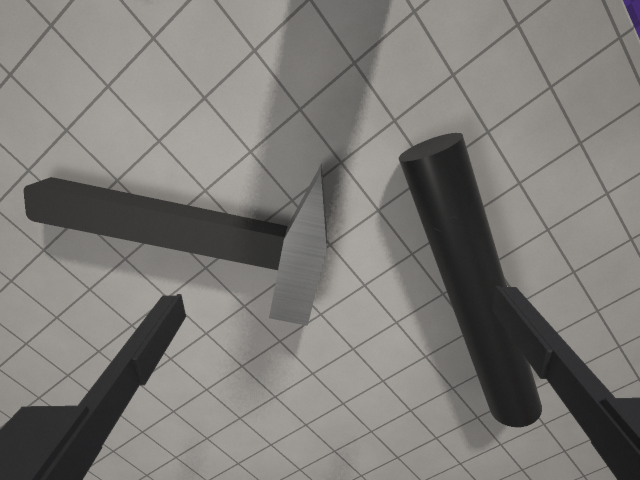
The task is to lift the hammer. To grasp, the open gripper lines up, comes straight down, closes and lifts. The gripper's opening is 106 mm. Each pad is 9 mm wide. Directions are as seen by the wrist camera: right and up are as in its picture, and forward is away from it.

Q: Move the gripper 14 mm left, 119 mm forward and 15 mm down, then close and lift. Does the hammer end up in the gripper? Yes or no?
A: Yes

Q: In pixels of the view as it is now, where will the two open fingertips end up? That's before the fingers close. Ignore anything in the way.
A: (227, 297) and (388, 293)

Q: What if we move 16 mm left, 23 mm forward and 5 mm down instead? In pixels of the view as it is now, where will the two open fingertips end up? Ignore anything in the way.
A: (165, 308) and (426, 301)

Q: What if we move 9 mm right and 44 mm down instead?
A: (209, 432) and (519, 429)
